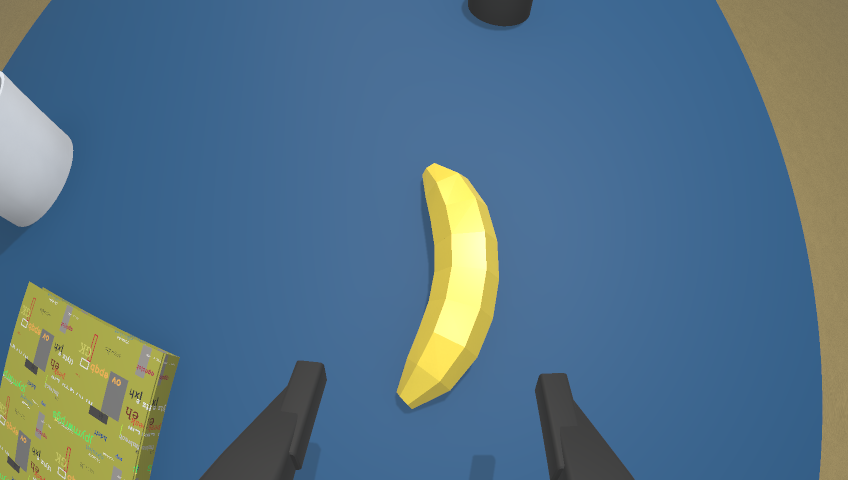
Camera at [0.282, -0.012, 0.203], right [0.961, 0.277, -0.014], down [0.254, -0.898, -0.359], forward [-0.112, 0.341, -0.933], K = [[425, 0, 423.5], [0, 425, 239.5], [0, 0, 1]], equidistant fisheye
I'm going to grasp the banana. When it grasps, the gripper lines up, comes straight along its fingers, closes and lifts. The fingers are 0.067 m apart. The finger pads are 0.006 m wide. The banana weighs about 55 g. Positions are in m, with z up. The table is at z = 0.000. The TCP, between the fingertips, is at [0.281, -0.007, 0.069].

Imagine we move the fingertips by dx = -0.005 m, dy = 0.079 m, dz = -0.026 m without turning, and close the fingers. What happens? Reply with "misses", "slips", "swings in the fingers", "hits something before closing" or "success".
misses
